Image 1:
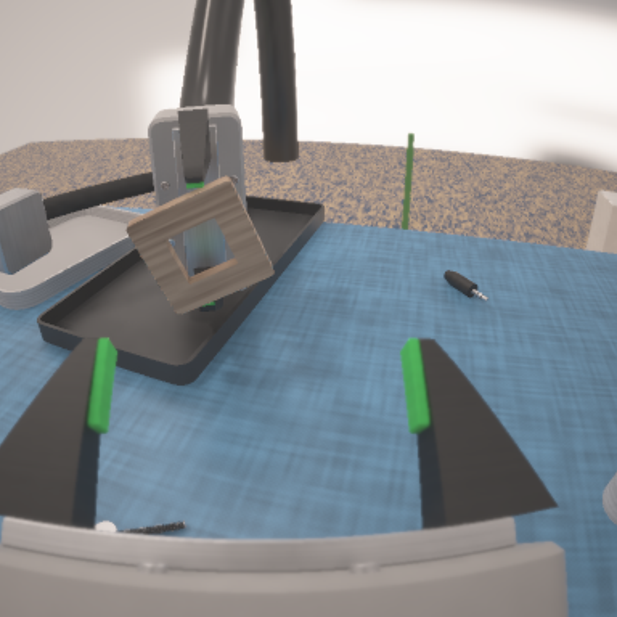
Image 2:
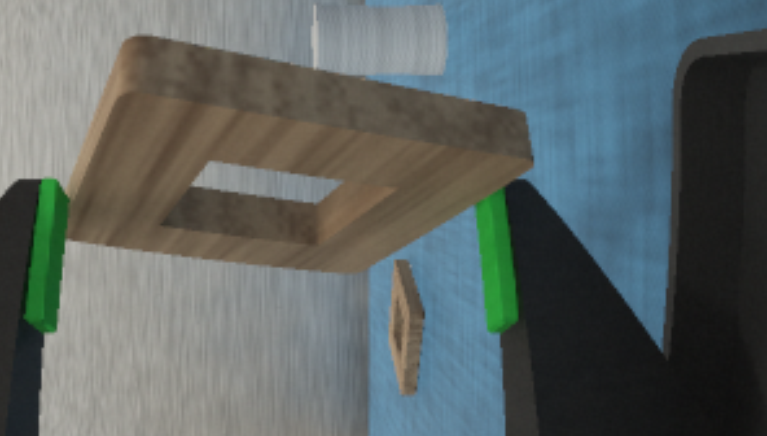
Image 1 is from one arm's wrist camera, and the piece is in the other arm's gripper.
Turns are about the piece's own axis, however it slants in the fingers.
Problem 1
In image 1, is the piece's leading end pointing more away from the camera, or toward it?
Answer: Toward
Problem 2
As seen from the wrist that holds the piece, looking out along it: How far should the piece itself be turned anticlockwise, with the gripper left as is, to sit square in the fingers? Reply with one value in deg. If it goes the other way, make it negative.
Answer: 21
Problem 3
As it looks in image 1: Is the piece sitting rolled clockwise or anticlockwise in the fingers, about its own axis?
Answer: Anticlockwise
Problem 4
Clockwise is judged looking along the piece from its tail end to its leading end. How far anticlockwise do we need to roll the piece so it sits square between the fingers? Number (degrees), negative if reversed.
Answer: 21
